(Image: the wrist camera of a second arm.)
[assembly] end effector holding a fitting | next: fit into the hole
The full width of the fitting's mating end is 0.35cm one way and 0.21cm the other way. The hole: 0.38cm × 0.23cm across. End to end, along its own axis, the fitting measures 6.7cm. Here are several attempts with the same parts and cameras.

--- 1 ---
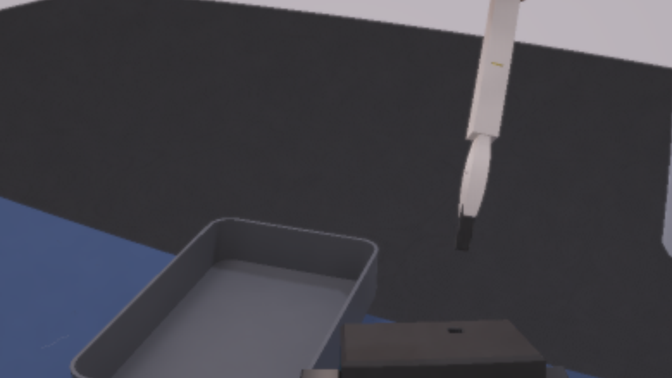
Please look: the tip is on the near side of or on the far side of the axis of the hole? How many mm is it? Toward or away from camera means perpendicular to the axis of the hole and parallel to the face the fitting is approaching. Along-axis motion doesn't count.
6.5 mm to the near side

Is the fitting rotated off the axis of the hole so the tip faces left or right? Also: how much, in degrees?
11° left

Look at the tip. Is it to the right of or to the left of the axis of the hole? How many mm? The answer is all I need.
0.8 mm right

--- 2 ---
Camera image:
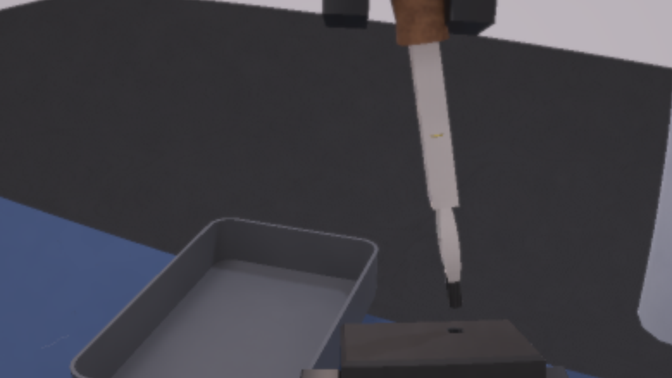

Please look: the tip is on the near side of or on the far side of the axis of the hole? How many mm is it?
0.0 mm

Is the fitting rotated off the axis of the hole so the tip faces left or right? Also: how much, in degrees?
6° right

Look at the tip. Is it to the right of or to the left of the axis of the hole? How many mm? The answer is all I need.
0.1 mm left

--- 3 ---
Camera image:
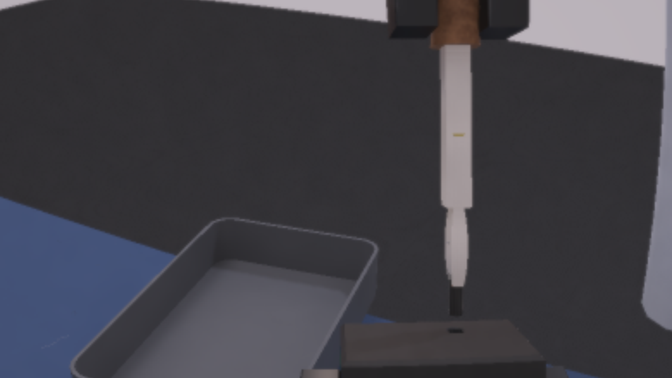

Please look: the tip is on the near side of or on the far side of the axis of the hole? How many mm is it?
0.0 mm

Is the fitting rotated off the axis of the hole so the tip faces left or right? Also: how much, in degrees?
0°

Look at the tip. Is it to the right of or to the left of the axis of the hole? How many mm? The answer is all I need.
0.0 mm

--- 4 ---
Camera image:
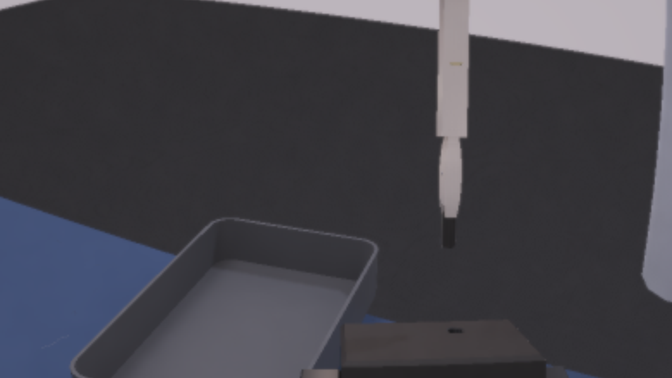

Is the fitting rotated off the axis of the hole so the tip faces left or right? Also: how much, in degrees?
2° left

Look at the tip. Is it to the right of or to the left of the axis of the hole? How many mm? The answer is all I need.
1.3 mm left

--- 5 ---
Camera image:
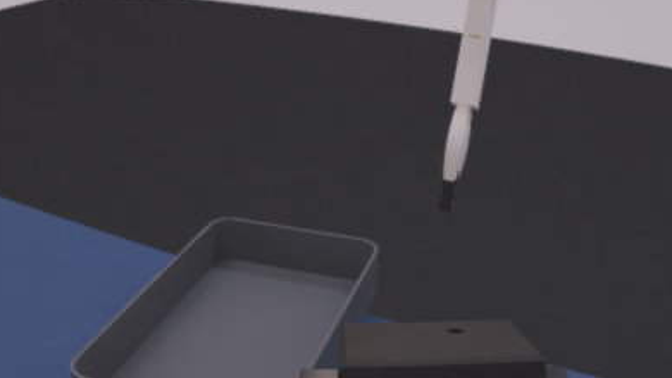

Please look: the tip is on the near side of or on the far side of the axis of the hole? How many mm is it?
5.0 mm to the far side

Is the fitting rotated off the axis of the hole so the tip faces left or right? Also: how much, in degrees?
11° left

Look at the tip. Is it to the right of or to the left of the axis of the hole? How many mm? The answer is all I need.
1.8 mm left

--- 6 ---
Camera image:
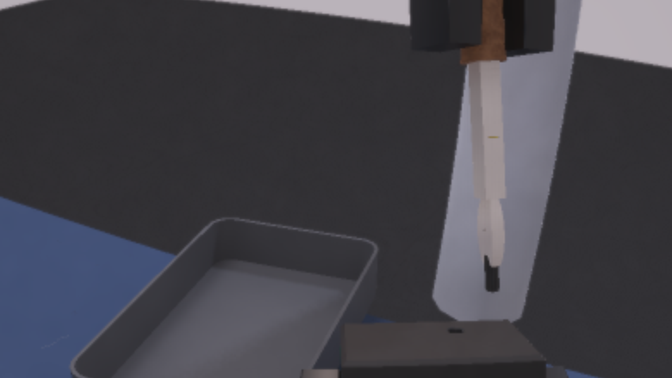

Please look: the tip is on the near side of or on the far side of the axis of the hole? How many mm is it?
22.4 mm to the far side

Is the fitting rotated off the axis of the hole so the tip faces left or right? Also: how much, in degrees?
2° right

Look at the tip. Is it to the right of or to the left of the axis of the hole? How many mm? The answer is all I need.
6.1 mm right

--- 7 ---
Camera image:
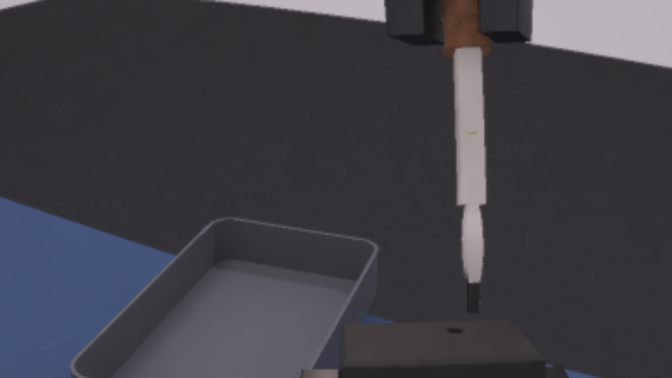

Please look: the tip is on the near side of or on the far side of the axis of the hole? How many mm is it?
0.9 mm to the far side

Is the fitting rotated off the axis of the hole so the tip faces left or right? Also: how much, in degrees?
1° right

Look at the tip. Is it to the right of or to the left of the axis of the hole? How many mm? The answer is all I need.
2.7 mm right

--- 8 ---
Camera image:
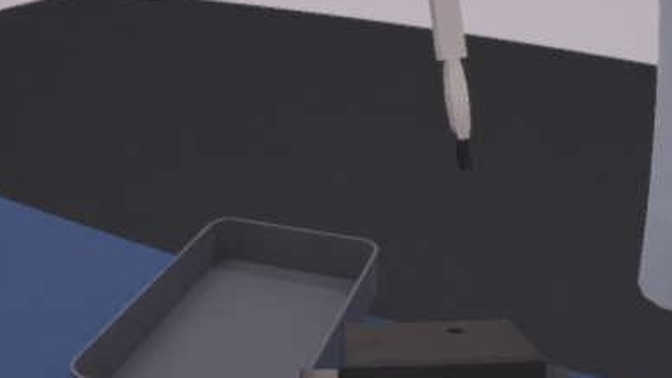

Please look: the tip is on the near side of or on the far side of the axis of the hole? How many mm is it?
0.6 mm to the far side

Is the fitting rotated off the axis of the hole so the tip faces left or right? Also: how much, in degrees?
7° right

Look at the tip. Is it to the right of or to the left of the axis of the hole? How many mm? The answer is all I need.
1.4 mm right
